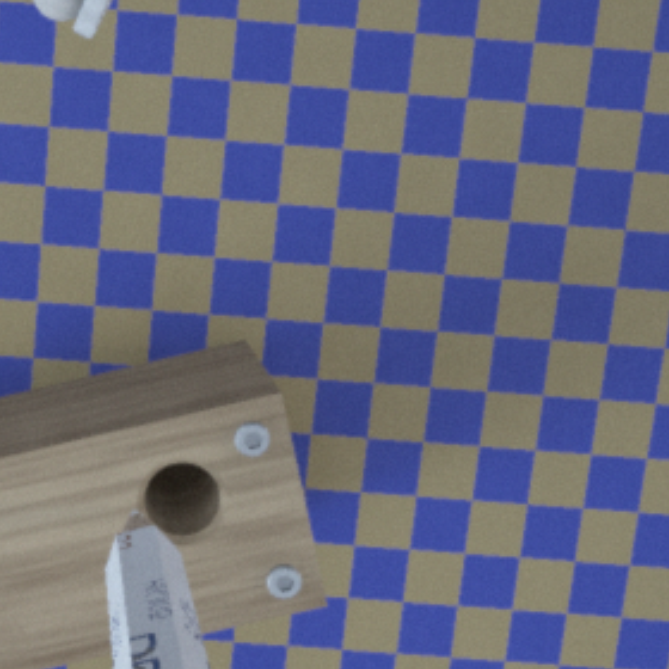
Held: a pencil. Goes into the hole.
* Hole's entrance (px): (182, 501)
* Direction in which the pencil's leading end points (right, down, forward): [-0.01, -0.18, 0.98]
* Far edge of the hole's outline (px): (189, 537)

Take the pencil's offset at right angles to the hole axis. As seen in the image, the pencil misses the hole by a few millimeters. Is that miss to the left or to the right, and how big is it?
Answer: To the left, 7.1 mm

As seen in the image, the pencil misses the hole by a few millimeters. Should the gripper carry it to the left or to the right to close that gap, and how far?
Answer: To the right, 7.1 mm

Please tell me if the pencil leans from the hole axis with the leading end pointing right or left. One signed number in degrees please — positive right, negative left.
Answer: -0.8
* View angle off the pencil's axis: 17.6 degrees
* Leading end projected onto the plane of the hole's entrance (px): (134, 508)
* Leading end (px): (134, 512)
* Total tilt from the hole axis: 0.9 degrees
